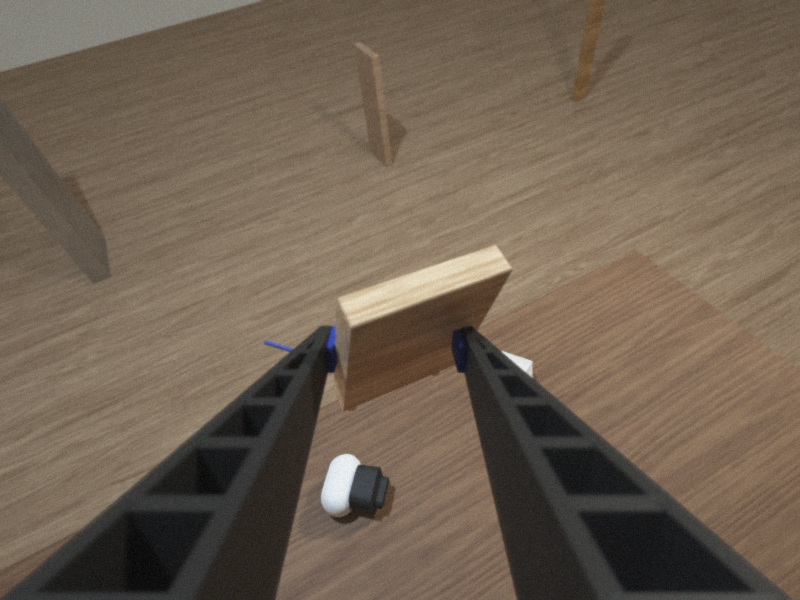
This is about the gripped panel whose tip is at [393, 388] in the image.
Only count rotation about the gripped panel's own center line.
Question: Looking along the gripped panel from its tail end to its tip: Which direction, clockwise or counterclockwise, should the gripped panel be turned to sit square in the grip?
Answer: clockwise
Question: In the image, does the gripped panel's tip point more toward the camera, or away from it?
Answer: away
